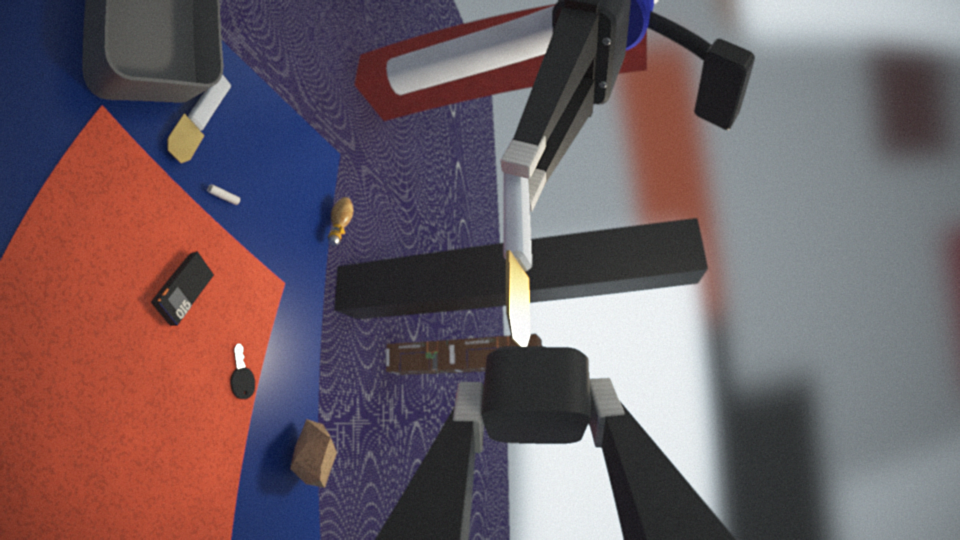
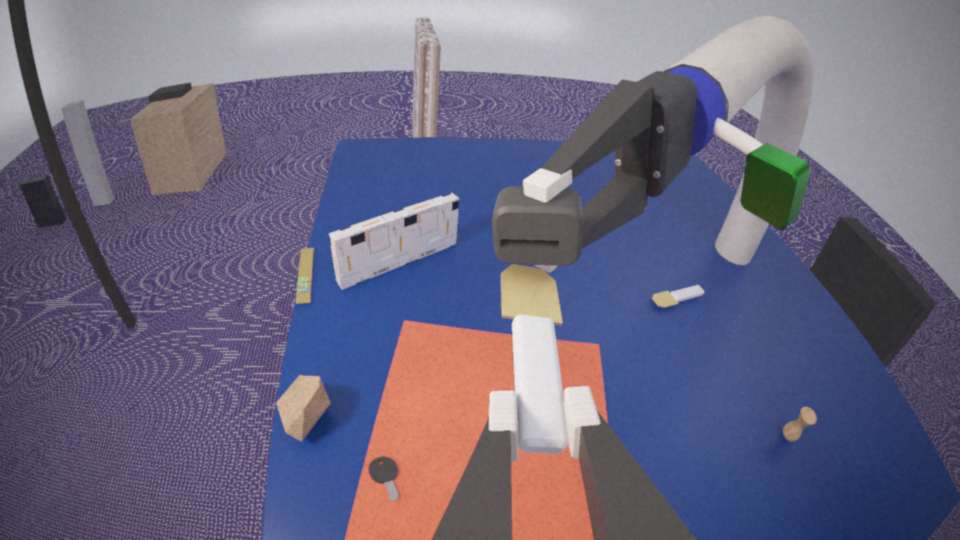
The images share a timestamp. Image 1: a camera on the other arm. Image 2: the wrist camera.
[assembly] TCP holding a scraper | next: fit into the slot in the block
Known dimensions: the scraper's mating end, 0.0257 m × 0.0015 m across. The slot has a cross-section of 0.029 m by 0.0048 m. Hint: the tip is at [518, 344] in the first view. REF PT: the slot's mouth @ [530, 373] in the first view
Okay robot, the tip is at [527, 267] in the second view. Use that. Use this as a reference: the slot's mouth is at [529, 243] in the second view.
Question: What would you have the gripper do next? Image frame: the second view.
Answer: Swing the scraper's tail end 8° left, pivoting on its tip. Turn it 15° counterclockwise, as seen from its tail end. Shift the scraper 4.9 mm closer to the camera. Then guide it straight in.
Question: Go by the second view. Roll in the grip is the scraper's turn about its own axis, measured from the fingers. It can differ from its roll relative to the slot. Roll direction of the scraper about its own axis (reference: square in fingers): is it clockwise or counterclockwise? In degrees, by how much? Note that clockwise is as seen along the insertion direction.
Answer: Clockwise, 15°
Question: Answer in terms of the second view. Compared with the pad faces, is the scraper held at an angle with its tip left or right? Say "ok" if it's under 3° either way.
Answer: ok
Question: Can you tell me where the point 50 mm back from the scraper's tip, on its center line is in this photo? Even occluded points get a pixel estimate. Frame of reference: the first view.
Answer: [517, 234]
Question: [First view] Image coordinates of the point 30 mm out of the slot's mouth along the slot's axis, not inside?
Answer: [532, 304]
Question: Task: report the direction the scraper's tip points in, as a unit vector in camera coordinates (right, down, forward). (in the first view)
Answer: [-0.03, 0.88, -0.48]
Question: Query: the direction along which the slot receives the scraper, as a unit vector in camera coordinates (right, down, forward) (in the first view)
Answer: [-0.09, 0.81, -0.58]
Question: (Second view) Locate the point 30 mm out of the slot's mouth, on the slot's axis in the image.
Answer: [525, 282]
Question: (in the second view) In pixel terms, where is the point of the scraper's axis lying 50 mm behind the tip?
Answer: [535, 348]
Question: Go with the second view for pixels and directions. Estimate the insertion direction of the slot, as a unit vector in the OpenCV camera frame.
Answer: [0.16, -0.61, 0.78]
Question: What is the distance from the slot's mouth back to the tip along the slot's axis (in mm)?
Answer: 12.3 mm
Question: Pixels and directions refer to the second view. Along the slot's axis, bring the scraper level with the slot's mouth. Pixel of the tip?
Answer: [528, 252]
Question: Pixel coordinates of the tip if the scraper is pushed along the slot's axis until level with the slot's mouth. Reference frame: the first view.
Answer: [517, 373]
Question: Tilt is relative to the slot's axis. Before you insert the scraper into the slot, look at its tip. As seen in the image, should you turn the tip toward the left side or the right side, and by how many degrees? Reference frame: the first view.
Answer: The left side, 3 degrees
